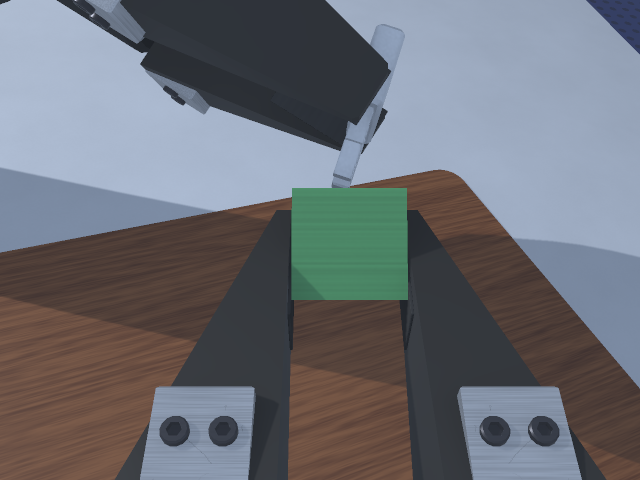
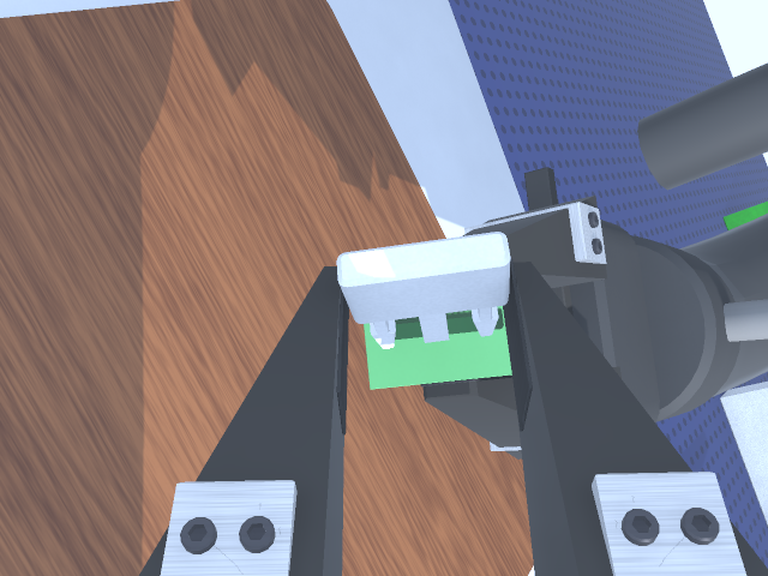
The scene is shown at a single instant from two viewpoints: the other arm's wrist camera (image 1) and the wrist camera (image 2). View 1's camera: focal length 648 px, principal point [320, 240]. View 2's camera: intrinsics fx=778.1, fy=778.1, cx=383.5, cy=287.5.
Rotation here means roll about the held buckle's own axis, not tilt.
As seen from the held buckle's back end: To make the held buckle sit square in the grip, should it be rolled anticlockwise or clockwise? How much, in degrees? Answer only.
clockwise, 4 degrees
